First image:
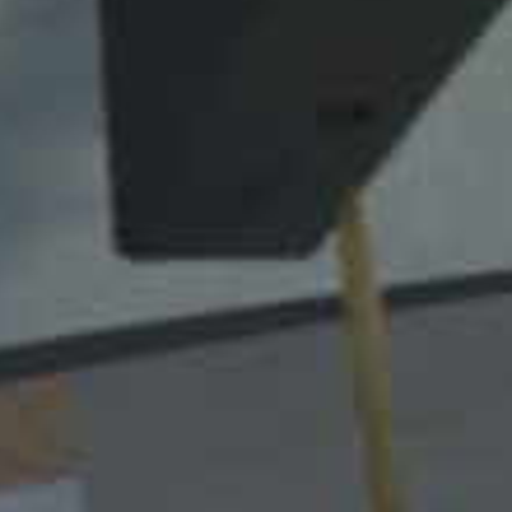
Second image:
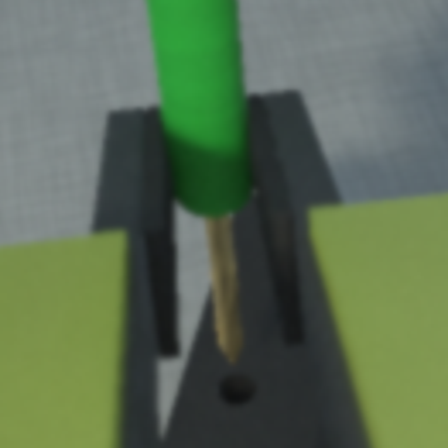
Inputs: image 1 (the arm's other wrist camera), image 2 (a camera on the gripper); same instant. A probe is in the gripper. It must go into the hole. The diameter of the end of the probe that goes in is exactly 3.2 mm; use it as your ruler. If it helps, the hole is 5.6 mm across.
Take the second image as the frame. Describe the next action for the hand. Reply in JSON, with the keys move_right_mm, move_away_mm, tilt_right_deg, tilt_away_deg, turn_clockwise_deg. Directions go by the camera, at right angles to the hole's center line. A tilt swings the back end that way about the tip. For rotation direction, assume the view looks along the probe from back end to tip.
{"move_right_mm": 0.0, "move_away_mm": 0.8, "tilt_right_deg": 0, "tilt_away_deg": 1, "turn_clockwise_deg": 0}
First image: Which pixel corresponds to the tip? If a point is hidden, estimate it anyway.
(348, 182)
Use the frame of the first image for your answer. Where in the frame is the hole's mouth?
(341, 116)
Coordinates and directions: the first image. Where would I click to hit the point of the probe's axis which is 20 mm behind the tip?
(372, 392)
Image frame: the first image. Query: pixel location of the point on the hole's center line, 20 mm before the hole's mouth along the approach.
(363, 320)
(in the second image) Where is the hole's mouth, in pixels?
(236, 389)
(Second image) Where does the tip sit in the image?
(234, 364)
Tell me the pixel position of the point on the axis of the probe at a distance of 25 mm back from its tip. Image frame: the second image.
(220, 245)
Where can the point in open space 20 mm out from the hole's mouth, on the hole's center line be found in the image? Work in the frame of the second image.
(226, 300)
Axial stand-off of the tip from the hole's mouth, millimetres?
7 mm
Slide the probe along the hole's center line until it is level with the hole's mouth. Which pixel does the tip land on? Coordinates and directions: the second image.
(237, 393)
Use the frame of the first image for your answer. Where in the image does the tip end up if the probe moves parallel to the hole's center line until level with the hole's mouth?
(341, 113)
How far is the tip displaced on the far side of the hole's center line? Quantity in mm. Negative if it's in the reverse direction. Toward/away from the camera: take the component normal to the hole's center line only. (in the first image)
-1
